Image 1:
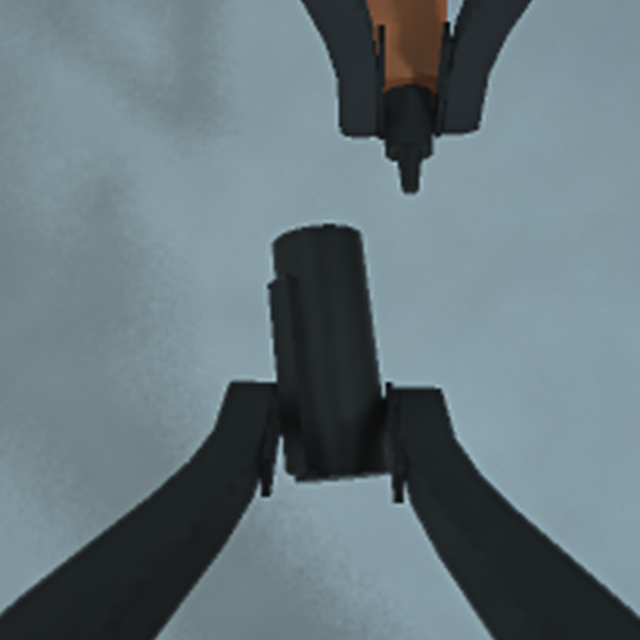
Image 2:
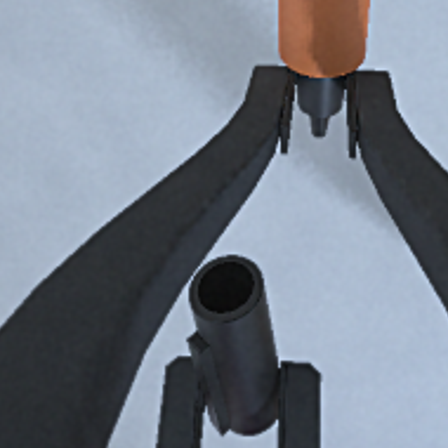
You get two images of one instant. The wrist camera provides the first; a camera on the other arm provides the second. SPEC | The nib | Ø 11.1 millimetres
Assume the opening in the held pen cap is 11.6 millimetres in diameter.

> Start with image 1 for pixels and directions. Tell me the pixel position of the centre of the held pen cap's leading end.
x=316, y=240

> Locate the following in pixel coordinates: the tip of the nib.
x=410, y=191

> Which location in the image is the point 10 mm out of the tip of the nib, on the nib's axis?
x=411, y=237

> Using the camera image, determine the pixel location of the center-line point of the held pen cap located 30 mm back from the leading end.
x=336, y=416

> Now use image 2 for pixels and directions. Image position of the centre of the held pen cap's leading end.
x=225, y=286

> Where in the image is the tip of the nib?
x=318, y=132

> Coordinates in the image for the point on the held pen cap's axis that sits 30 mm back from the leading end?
x=245, y=374

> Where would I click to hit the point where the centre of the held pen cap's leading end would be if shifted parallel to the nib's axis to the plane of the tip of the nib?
x=221, y=220

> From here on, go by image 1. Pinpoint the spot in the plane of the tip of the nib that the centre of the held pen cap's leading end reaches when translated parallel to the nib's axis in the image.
x=317, y=138

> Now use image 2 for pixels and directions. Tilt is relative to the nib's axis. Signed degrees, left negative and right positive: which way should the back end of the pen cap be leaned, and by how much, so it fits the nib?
-6°

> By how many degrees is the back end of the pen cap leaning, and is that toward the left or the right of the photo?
6°, toward the right.

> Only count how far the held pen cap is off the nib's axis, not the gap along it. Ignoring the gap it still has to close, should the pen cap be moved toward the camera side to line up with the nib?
No

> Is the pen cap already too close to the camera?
Yes

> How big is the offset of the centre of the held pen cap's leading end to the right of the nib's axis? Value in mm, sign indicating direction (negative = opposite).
-19.8

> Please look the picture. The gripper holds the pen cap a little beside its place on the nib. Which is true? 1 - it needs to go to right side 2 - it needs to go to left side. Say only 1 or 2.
1

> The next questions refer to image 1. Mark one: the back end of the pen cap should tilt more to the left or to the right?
left

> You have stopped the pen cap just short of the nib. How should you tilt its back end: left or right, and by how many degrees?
Left, 6°
